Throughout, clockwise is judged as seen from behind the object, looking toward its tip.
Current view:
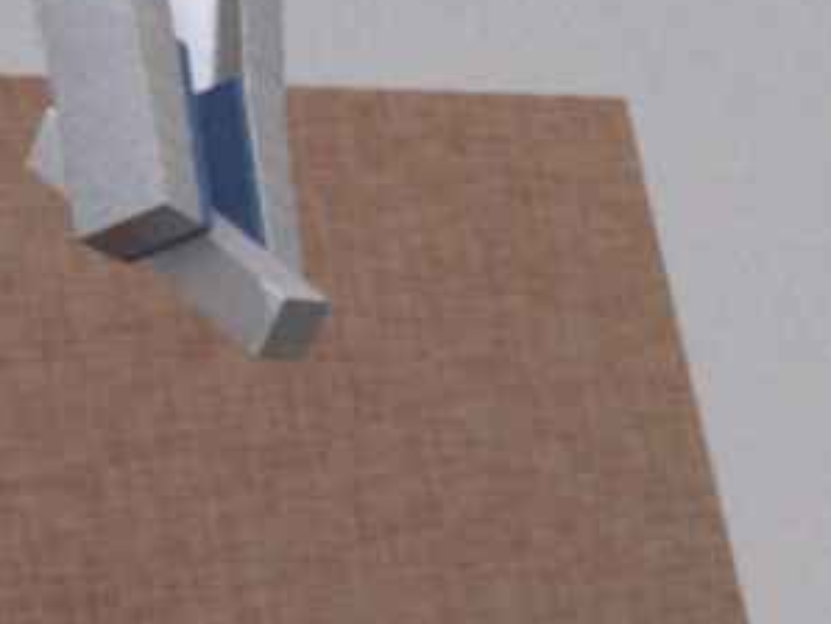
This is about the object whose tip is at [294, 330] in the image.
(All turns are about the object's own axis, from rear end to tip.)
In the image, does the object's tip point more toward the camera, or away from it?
toward
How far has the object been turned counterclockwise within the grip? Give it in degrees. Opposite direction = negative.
-15
